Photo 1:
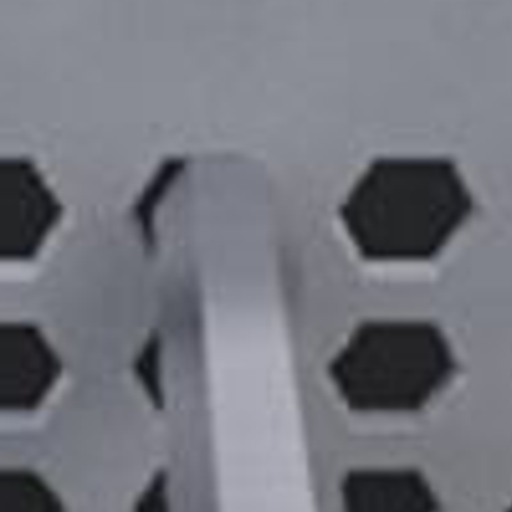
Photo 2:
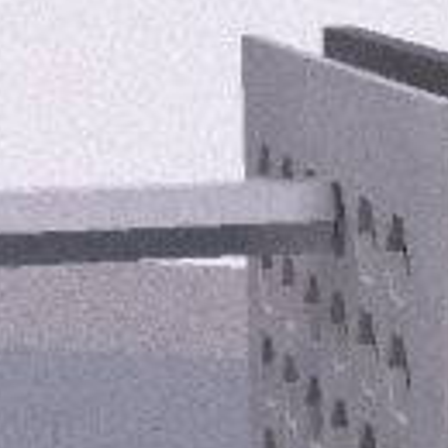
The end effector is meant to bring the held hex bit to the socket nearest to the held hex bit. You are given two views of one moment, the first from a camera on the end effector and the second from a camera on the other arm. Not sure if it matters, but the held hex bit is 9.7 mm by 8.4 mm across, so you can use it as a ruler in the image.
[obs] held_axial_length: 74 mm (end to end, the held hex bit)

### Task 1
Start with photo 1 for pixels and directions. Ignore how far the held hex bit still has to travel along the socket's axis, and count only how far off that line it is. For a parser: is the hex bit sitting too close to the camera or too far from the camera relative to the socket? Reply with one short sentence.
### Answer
It is too close to the camera.
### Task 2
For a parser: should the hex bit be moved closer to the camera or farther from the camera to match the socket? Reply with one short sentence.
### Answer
It should be moved farther from the camera.
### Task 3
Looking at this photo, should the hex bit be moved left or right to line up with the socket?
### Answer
It should be moved left.
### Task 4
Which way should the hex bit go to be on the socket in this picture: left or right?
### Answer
left
